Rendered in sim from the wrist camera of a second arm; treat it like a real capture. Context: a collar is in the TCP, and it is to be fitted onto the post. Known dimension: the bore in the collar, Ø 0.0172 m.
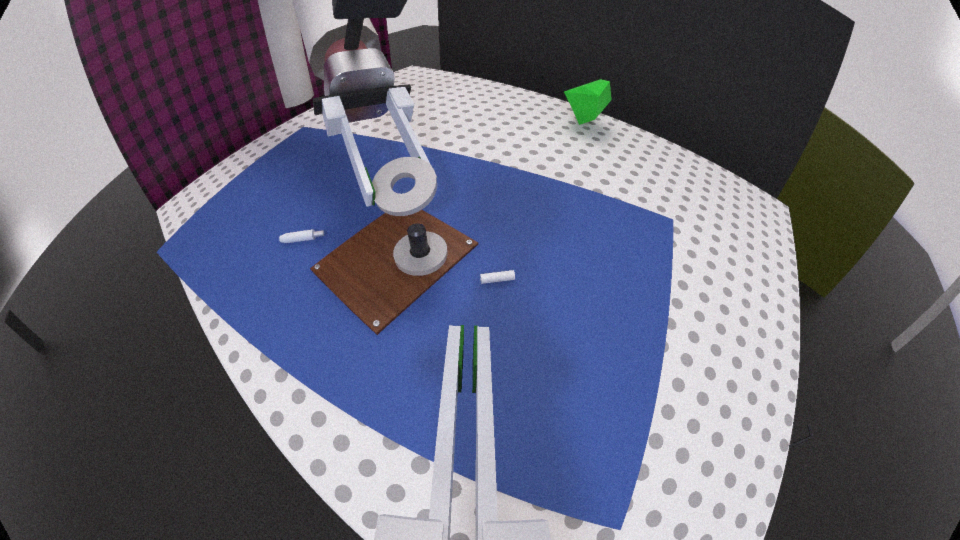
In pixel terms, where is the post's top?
(416, 228)
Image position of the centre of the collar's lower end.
(404, 187)
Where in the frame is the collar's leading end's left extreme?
(373, 195)
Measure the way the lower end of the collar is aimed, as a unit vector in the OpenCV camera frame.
[0.03, 0.34, 0.94]
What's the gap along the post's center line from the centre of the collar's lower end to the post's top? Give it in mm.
40.9 mm
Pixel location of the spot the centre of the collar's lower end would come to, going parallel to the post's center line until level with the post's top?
(412, 230)
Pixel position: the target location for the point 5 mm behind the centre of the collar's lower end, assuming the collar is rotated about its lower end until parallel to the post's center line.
(403, 181)
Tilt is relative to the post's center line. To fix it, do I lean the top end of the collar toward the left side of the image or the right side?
Right side
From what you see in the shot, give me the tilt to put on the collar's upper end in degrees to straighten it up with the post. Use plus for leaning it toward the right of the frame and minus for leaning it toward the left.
7°
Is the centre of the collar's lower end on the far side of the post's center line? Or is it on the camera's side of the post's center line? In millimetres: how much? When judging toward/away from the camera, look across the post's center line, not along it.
2.5 mm to the camera's side
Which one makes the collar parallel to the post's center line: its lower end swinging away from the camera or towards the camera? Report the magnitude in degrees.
19° towards
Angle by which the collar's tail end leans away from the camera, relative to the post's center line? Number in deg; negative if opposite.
-19
